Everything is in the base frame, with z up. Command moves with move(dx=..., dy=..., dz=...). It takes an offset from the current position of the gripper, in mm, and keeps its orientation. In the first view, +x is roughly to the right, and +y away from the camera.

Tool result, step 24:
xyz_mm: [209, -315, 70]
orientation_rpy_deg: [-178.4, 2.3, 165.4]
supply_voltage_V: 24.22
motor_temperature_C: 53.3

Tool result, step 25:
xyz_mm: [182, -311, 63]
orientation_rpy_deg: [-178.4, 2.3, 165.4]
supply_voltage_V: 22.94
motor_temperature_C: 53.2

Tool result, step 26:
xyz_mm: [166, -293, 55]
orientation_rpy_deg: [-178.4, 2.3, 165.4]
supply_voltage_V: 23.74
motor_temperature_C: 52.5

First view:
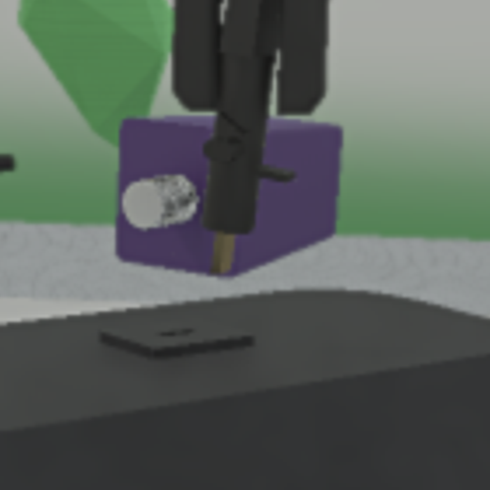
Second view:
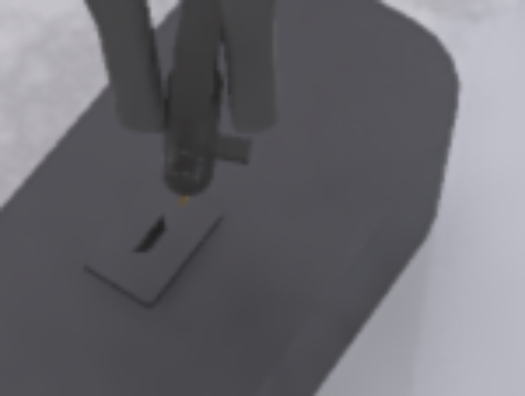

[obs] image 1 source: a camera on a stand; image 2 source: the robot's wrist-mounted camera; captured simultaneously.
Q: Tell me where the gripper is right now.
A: [166, -293, 55]
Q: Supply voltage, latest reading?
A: 23.74 V
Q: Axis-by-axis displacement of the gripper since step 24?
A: [-43, 22, -15]
